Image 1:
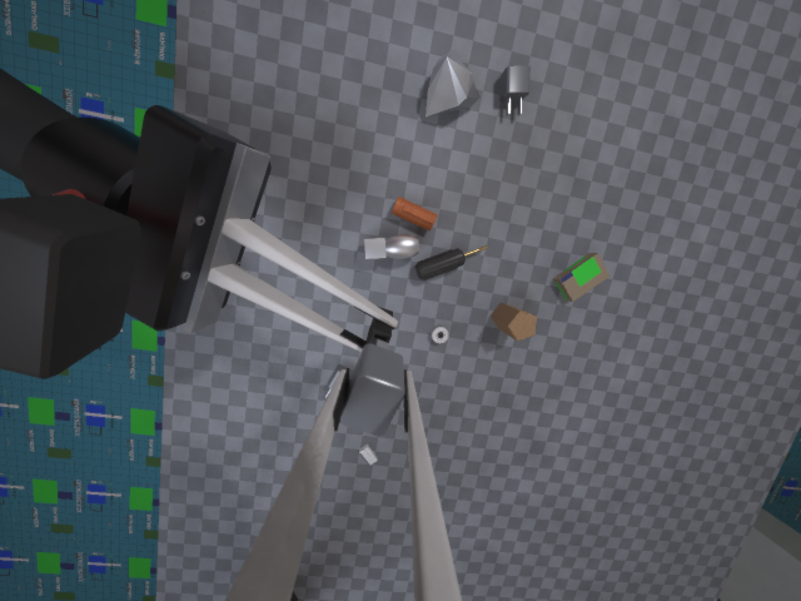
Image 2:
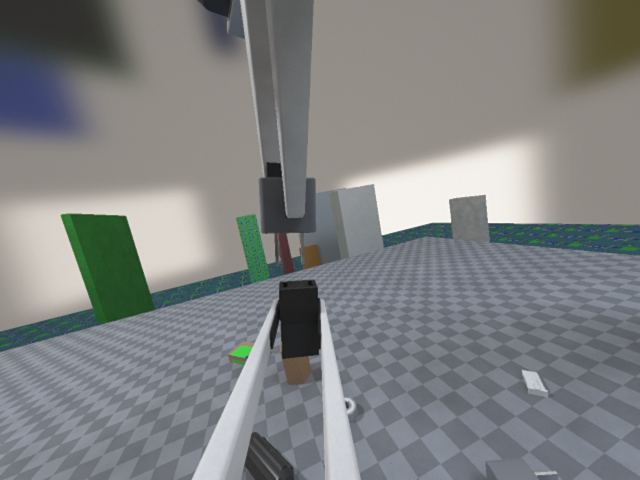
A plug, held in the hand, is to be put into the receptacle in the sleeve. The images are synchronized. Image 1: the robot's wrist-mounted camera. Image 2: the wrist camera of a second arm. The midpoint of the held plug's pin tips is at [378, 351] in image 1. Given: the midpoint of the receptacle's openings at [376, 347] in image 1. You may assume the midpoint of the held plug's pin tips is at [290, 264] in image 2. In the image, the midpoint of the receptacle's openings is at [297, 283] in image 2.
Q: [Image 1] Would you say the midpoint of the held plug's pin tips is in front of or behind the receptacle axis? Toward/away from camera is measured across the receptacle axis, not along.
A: In front
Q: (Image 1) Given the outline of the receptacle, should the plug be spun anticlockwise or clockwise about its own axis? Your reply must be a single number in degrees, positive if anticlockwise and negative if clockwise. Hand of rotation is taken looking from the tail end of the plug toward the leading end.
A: 2.2
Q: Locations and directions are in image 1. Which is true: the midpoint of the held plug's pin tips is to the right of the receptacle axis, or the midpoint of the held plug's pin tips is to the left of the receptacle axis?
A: Right
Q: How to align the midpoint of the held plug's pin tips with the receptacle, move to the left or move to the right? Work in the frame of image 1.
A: Left
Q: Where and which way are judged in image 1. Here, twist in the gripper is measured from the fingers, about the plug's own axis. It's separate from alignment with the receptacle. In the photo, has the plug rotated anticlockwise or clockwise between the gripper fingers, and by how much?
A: It has rotated 21.9° clockwise between the fingers.
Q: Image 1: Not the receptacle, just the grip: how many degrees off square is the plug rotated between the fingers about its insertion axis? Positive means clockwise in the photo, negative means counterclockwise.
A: 21.9°
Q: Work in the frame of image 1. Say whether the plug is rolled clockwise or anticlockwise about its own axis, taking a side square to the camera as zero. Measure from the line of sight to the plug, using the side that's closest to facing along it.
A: Clockwise
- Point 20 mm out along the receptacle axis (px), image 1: [373, 367]
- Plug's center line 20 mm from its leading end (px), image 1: [375, 374]
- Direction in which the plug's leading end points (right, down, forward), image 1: [0.01, -0.34, 0.94]
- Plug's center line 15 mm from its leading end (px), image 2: [289, 234]
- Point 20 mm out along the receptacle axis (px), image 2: [296, 245]
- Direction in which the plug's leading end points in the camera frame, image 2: [0.01, 0.99, 0.14]
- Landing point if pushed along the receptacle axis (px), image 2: [291, 284]
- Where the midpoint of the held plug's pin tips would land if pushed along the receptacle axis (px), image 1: [379, 342]
